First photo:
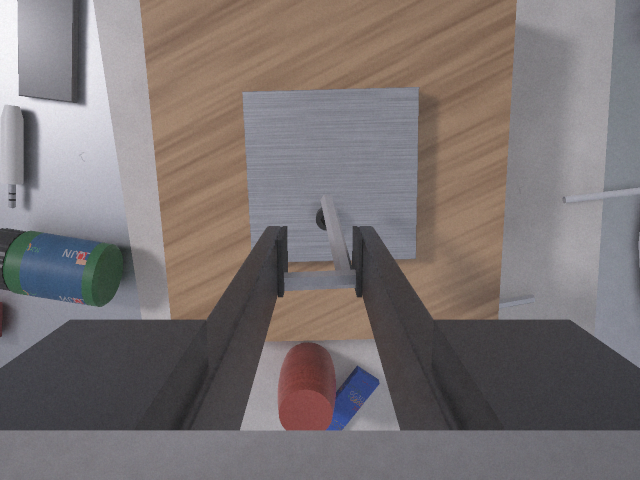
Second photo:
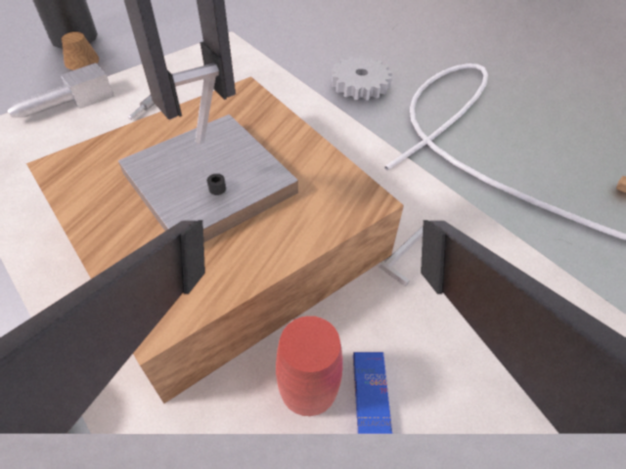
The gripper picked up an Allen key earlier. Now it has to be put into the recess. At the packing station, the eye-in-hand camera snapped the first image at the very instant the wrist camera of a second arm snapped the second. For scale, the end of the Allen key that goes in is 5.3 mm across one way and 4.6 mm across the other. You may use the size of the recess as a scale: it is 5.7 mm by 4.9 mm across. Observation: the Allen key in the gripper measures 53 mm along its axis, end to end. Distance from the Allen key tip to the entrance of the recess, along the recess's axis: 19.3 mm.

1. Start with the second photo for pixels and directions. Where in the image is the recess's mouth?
[215, 179]
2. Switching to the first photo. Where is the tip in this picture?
[327, 199]
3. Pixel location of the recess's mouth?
[327, 219]
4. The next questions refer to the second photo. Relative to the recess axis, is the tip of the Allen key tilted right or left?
Left
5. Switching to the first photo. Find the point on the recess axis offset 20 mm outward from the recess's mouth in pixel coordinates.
[327, 227]
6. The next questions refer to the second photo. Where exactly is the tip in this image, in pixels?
[199, 140]
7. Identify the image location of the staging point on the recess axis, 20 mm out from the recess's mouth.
[210, 150]
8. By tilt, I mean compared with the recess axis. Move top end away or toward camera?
away
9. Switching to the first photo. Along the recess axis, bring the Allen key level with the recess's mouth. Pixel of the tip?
[326, 194]
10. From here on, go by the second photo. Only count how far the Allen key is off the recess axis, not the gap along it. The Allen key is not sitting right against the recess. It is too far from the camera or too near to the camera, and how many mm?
Too far from the camera, by 10 mm.
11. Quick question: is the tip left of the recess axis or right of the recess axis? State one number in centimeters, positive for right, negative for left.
-0.4
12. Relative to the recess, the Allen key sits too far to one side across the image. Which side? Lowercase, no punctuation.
left
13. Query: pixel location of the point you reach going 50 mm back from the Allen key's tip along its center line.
[210, 71]
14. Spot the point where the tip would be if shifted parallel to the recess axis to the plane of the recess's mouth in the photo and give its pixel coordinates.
[205, 168]
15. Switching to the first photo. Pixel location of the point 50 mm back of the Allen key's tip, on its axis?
[346, 277]
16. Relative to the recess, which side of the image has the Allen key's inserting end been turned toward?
Left
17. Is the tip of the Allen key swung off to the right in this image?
No.
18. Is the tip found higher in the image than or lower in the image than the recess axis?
Higher
